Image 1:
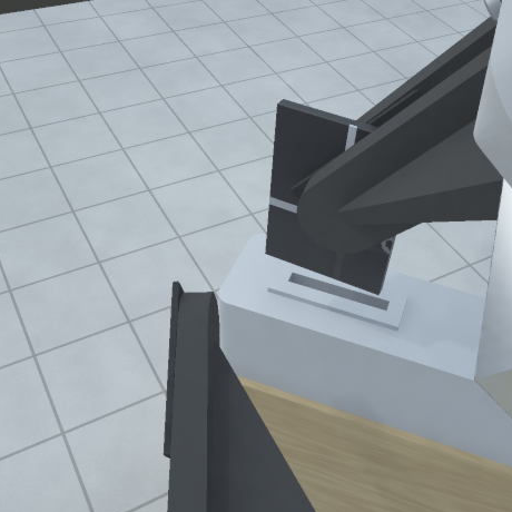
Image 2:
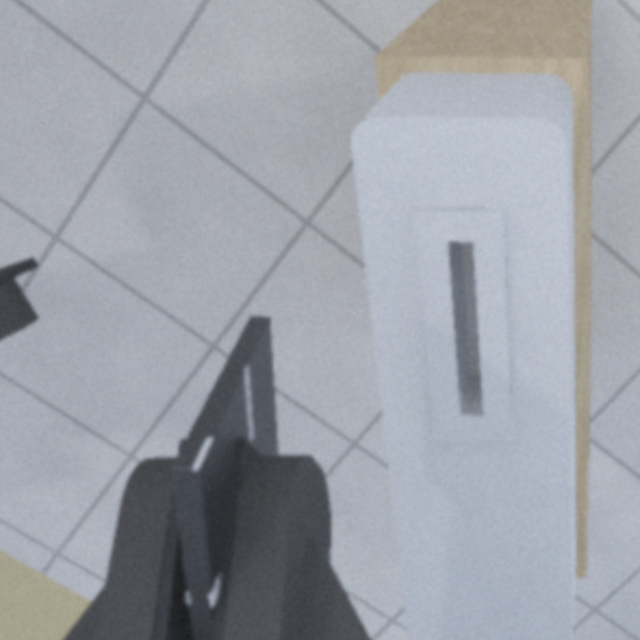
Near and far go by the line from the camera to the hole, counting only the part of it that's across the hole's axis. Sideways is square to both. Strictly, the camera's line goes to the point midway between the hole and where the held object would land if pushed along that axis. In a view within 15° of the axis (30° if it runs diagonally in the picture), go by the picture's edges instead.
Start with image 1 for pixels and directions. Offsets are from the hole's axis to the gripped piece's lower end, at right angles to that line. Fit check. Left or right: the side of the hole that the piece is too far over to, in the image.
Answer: Left
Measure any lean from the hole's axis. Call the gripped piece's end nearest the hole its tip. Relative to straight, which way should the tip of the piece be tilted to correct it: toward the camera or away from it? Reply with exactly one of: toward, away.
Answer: away
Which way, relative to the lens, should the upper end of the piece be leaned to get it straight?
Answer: Toward the lens
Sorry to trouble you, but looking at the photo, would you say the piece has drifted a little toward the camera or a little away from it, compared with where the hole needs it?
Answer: toward
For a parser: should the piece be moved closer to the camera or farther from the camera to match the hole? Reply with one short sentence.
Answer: It should be moved farther from the camera.
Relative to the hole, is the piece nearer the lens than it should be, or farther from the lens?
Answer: Nearer
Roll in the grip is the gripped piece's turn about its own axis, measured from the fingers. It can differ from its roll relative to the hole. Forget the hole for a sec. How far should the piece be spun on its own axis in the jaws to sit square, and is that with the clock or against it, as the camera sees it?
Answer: 7.1 degrees against the clock
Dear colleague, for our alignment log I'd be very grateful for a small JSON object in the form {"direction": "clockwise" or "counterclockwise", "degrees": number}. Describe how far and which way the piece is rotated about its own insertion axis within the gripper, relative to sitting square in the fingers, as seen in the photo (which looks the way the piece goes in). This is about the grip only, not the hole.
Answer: {"direction": "clockwise", "degrees": 7.1}
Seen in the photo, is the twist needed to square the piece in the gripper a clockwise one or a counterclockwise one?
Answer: It's a counterclockwise twist.
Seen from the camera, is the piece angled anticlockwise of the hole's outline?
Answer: No
